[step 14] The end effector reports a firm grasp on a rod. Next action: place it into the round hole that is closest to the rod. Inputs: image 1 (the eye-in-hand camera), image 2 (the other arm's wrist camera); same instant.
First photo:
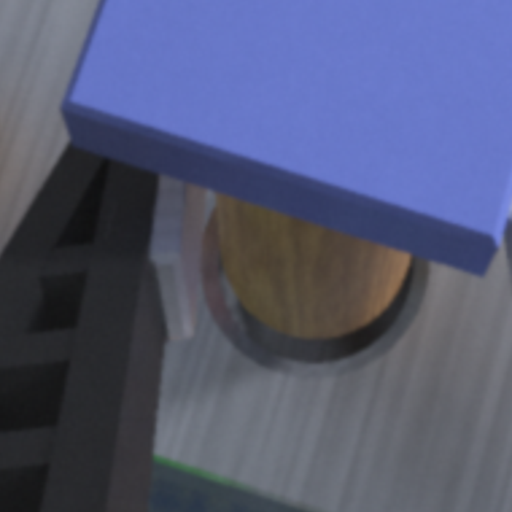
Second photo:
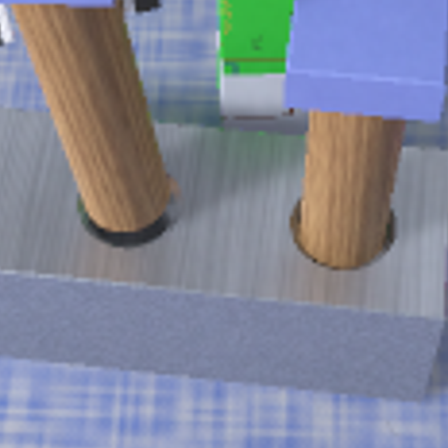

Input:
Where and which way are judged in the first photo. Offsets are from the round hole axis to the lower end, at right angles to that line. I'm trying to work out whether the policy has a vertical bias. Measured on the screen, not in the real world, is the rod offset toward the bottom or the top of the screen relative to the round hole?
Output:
Top
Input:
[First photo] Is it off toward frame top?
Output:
Yes
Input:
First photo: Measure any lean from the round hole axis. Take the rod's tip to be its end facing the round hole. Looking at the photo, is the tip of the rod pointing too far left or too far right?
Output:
It's pointing too far left.
